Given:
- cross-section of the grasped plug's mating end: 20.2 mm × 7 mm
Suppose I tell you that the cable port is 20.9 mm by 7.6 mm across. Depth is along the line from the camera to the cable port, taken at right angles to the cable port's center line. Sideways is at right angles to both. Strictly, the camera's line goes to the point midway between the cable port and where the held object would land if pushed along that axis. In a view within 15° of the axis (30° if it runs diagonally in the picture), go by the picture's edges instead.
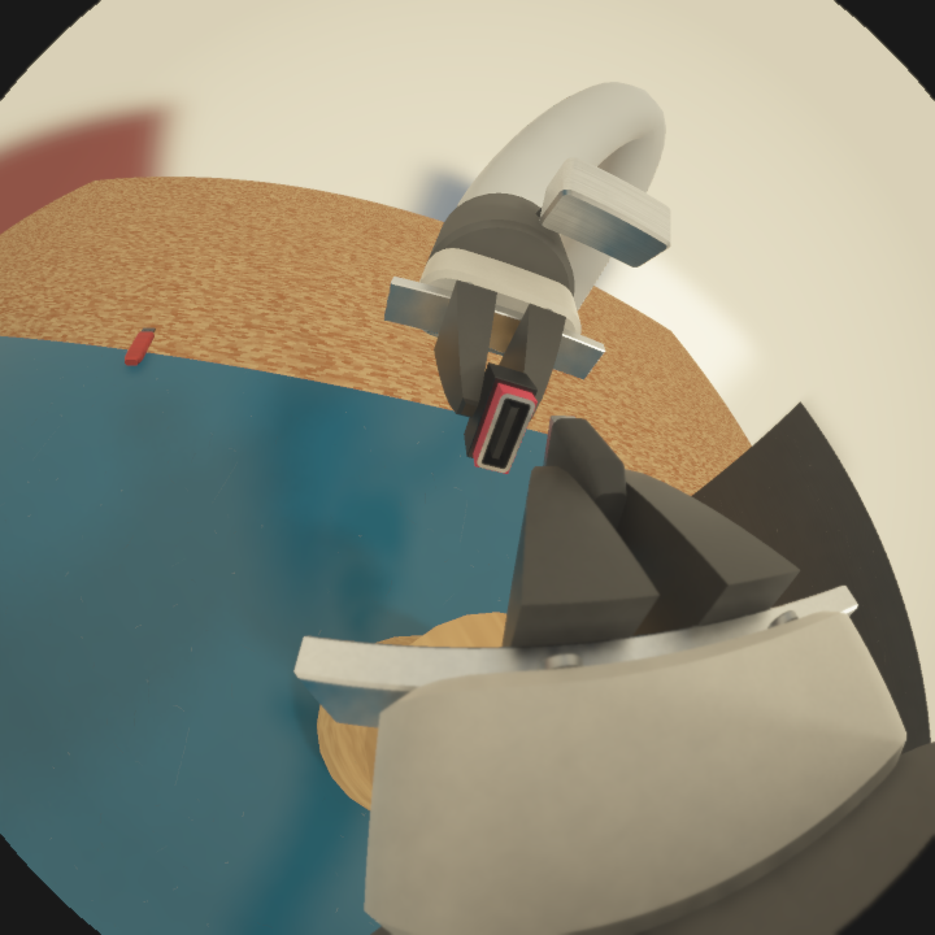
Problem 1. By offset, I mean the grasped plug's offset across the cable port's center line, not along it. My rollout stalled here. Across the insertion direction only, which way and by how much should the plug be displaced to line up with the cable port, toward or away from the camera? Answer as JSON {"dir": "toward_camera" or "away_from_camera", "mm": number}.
{"dir": "toward_camera", "mm": 7}

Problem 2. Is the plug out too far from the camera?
Yes

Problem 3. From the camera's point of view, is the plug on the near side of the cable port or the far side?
The far side.

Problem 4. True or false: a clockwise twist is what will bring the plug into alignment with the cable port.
True

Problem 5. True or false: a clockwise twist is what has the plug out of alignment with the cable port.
False

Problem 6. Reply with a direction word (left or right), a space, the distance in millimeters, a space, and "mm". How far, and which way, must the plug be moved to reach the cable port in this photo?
left 11 mm
